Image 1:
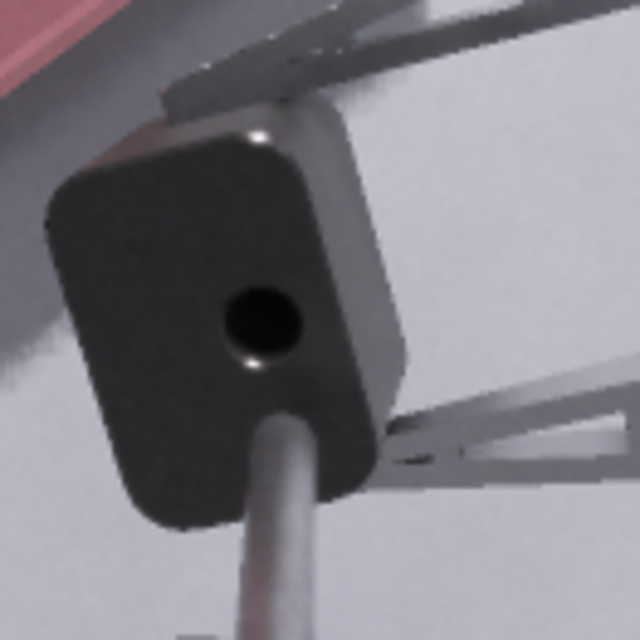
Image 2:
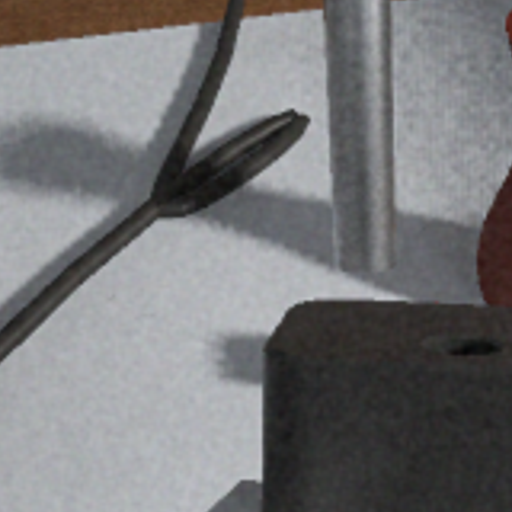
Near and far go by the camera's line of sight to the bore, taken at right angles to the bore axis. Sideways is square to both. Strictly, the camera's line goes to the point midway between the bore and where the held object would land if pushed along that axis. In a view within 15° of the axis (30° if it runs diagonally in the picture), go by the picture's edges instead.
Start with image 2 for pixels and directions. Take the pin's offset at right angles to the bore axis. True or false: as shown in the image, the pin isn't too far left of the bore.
False
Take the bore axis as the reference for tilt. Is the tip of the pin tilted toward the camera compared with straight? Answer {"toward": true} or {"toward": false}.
{"toward": false}
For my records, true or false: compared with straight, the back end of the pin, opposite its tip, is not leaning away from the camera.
True
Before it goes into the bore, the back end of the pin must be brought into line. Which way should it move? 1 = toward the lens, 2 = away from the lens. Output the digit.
2
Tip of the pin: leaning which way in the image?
Right
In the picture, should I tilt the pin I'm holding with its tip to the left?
Yes
